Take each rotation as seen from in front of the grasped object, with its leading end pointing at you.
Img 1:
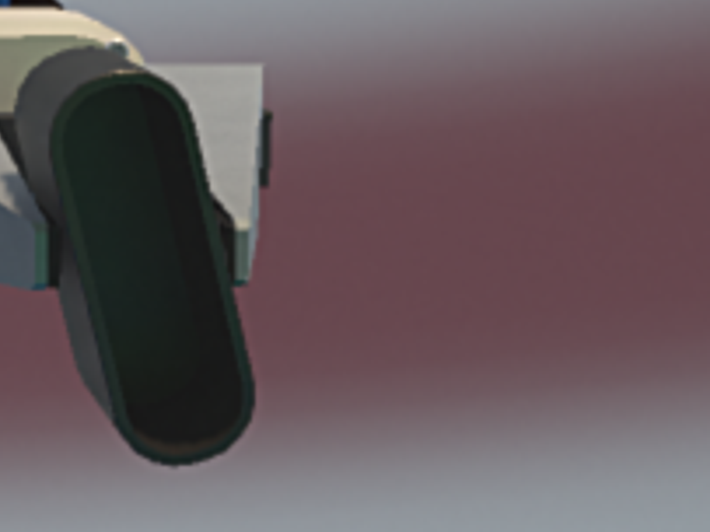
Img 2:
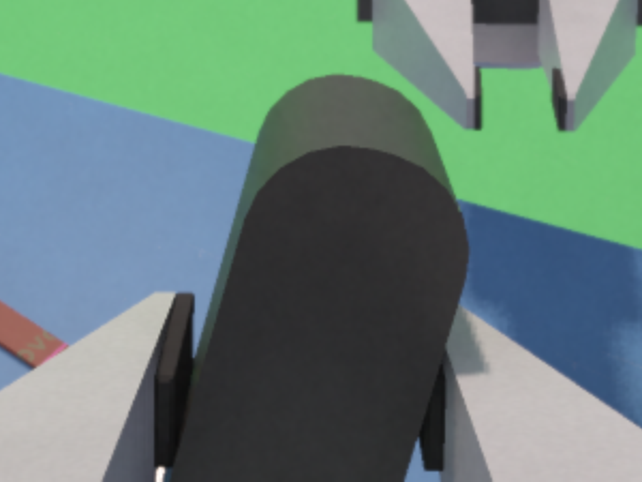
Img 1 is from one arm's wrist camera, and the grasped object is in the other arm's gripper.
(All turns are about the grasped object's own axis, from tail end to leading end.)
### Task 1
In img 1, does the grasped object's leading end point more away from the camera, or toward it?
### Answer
Toward

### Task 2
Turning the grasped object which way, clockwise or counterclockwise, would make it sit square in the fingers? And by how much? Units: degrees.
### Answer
Clockwise, 14.7°

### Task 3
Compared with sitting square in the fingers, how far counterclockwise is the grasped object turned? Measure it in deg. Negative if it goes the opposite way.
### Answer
14.7
